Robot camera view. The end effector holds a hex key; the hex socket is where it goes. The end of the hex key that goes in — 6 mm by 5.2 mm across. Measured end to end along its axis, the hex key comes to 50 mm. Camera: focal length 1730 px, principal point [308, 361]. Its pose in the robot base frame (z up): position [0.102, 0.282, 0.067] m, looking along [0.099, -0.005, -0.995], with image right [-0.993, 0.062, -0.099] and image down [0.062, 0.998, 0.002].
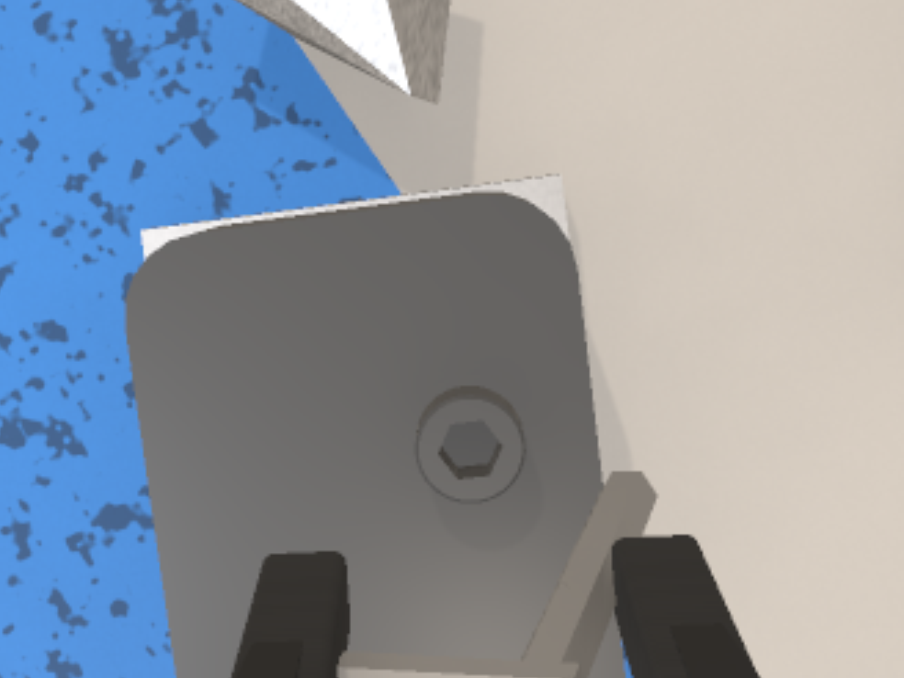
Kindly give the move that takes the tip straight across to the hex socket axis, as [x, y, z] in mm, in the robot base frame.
[16.0, -5.2, 0.7]

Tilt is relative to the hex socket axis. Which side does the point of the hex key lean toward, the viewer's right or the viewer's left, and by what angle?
The viewer's right, 14°

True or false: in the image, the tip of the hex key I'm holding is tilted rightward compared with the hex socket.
True

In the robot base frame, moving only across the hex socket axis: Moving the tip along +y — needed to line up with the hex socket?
No

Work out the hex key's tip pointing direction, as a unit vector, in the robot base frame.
[-0.24, -0.26, -0.93]

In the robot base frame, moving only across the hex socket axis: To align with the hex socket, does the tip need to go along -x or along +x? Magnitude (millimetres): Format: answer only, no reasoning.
16.0 mm +x

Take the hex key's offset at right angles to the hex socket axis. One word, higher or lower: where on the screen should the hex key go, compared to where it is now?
higher

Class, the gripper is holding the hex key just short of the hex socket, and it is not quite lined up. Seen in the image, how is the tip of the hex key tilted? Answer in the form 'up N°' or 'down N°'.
up 10°

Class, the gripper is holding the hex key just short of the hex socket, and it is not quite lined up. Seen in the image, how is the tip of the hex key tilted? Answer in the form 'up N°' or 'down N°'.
up 10°
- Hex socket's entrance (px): [470, 449]
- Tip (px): [628, 493]
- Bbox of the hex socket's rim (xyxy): [439, 420, 501, 478]
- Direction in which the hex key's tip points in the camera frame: [0.32, -0.28, 0.91]
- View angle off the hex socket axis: 10 degrees

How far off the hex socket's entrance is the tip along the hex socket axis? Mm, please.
Can't tell exactly from nearly end-on: about 0 to 12 mm. A look from the side would help.
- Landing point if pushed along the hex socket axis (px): [626, 490]
